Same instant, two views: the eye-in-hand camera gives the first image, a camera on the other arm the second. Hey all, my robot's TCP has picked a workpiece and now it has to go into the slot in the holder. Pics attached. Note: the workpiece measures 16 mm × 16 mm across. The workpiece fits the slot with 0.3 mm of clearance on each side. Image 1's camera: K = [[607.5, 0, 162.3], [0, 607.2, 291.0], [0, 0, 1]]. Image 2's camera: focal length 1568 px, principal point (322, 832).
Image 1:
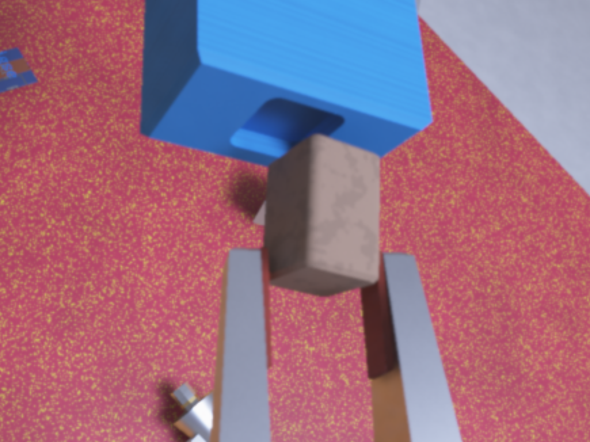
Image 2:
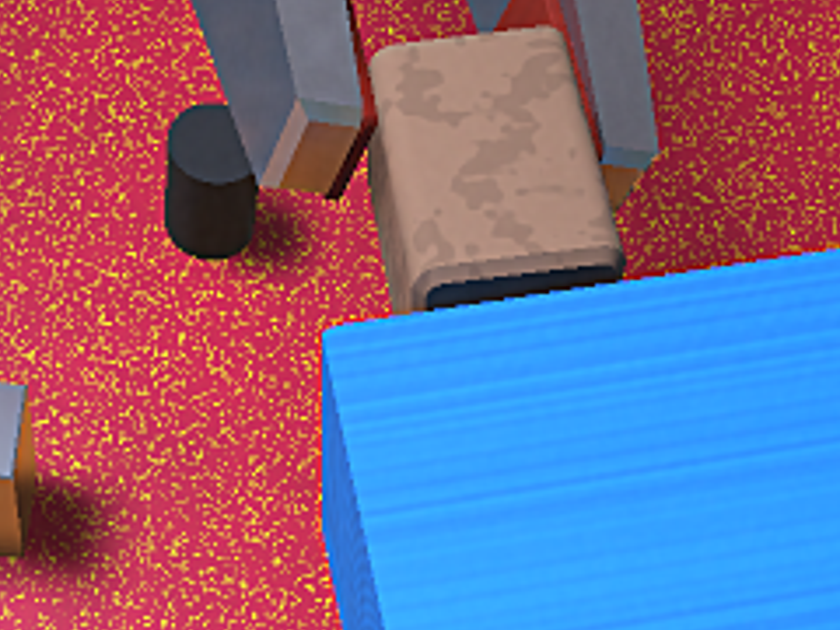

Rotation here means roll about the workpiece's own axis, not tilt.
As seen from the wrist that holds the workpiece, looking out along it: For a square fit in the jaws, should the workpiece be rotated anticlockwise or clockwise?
Anticlockwise
